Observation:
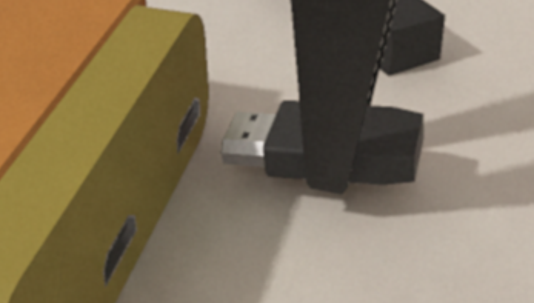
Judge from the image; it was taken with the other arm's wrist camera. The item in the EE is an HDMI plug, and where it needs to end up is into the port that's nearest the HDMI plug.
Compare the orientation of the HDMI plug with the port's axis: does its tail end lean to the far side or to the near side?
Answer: Near side
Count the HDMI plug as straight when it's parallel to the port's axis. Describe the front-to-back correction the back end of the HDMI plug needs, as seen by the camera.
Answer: Leaning away from the camera
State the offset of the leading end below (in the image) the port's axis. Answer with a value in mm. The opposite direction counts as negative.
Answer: 1.1
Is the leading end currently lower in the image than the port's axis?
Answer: Yes
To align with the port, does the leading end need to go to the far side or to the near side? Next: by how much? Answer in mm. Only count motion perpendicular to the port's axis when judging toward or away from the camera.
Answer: Near side, 0.5 mm
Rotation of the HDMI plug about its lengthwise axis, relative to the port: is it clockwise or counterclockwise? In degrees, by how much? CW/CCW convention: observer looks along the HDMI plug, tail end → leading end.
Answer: Counterclockwise, 1°
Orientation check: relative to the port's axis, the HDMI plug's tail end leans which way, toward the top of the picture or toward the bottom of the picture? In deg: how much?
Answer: Up, 4°
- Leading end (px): (230, 134)
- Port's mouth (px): (188, 122)
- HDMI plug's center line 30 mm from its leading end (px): (377, 144)
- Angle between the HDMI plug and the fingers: 82°
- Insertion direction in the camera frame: [-0.99, -0.15, 0.04]
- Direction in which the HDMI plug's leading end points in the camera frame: [-0.99, -0.08, 0.10]
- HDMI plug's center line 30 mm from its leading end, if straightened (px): (376, 155)
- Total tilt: 5°
